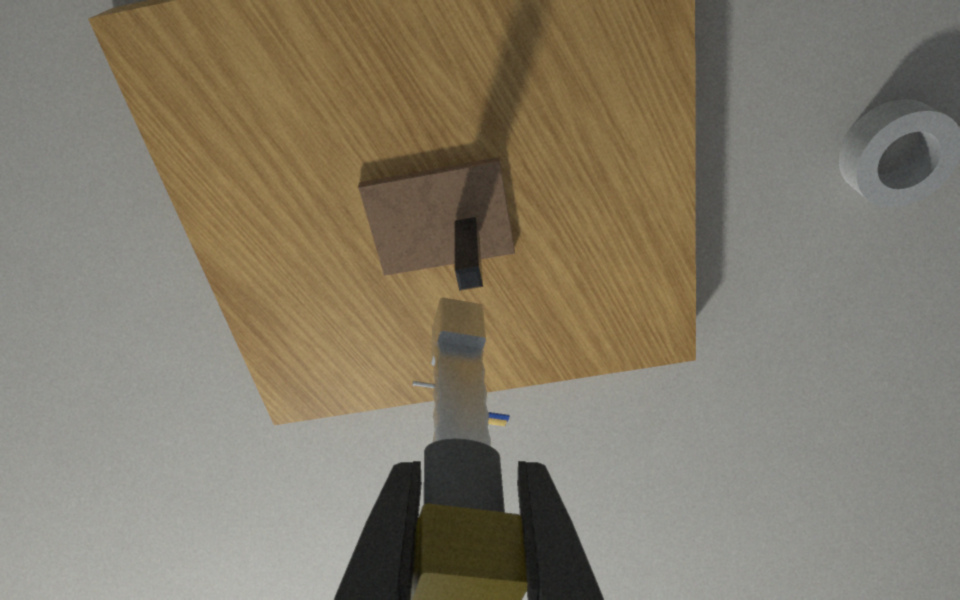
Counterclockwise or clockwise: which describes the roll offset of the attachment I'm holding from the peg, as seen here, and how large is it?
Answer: Clockwise, 24°.

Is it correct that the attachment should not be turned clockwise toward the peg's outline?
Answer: Yes

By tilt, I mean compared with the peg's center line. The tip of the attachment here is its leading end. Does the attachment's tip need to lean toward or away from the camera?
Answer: It needs to lean away from the camera.

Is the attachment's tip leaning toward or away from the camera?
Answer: It's leaning toward the camera.

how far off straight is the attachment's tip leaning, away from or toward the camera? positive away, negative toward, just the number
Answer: -4°

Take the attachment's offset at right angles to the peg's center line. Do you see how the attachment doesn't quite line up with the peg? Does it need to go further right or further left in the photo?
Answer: It needs to go further right.

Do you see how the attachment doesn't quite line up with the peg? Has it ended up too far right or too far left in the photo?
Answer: It's ended up too far left.

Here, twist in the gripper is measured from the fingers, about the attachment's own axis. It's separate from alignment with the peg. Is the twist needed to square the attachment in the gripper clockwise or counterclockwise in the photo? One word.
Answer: counterclockwise

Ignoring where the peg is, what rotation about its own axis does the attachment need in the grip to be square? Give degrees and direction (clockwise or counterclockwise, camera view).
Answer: 14° counterclockwise

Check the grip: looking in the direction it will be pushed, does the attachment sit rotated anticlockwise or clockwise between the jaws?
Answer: It sits rotated clockwise between the jaws.
